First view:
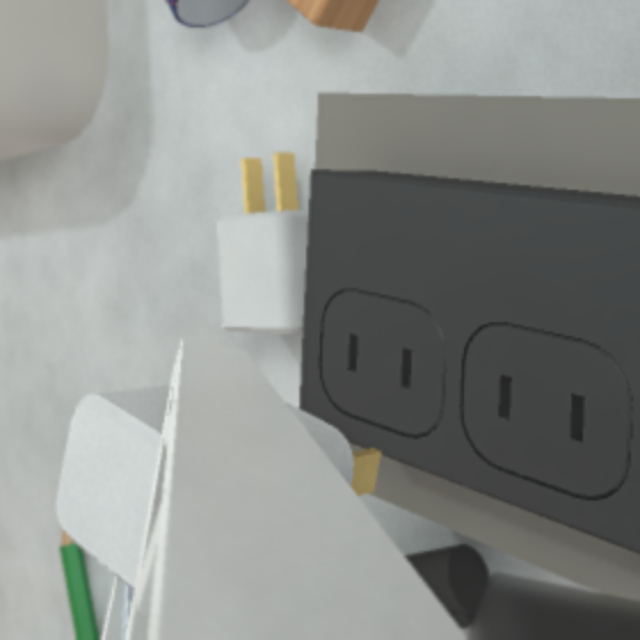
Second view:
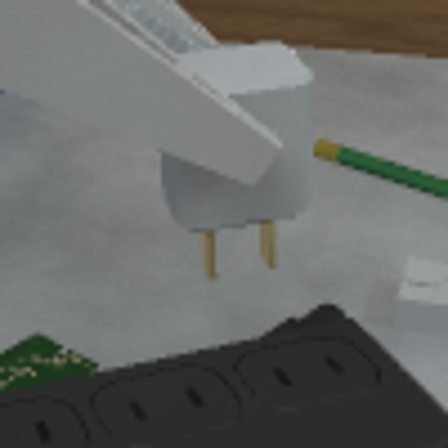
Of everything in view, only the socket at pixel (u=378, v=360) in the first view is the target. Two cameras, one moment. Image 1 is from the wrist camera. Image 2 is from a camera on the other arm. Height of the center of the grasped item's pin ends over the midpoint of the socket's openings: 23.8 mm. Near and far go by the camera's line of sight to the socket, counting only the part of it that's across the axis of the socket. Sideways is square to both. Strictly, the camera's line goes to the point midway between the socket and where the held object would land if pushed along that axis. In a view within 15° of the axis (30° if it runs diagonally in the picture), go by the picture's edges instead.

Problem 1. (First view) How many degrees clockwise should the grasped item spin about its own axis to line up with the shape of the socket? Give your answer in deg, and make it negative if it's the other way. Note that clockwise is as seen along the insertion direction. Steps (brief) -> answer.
Across its tip, its midline runs from x=338, y=471 to x=346, y=432
Matched to the socket, that would run from x=340, y=472 to x=344, y=431
So it's rolled about 8° clockwise
Answer: -8

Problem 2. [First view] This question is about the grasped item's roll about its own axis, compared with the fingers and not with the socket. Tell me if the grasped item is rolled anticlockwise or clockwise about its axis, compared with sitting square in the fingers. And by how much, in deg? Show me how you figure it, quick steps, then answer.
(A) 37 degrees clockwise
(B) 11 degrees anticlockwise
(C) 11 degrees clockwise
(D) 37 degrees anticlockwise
Across its tip, its midline runs from x=338, y=471 to x=346, y=432
Square in the fingers, that would run from x=335, y=469 to x=349, y=434
So it's rolled about 11° anticlockwise
Answer: B

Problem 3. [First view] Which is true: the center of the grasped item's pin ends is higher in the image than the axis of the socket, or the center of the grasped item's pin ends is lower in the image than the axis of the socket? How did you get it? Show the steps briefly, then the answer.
Tip at x=342, y=452, socket at x=378, y=360
Gap along the axis ≈ 23.8 mm
Pushed straight in, it lands at x=436, y=428
Its miss has a component of 78.4 px toward the bottom of the picture
Scale that way ≈ 5.94 px/mm
Offset = 78.4 / 5.94 = 13.2 mm
Answer: lower

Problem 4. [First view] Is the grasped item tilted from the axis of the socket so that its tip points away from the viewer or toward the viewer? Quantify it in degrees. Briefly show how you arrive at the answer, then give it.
If it were straight, the grasped item would be seen about 45° from end-on
It's seen about 39° from end-on
Its tail end leans 45 - 39 = 6° toward the viewer, so its tip points away from the viewer
Answer: away, 6 degrees

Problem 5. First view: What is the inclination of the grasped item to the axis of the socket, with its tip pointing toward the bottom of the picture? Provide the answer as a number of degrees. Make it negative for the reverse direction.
1

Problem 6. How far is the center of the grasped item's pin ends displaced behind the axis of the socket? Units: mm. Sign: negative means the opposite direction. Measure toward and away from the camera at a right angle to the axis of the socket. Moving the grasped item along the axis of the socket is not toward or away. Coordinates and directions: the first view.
-9.1

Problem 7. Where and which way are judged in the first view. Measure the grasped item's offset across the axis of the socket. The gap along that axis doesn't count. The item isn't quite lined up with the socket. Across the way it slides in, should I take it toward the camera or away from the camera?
away
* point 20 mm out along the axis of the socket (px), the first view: x=301, y=373
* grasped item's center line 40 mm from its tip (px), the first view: x=154, y=493
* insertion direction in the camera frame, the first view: [0.78, 0.06, 0.63]
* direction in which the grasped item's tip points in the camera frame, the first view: [0.71, 0.12, 0.69]
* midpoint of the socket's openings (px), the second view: x=308, y=370
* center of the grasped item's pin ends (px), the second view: x=238, y=267
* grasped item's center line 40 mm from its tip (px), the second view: x=233, y=92
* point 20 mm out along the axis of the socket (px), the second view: x=314, y=291
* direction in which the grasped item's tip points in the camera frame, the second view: [-0.01, 0.80, 0.59]
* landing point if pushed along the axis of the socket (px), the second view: x=235, y=362

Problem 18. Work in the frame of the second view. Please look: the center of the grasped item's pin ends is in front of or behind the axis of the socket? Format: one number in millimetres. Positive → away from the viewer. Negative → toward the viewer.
1.6

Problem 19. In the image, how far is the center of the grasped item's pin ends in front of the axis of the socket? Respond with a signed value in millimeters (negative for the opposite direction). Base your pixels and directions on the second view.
-1.6
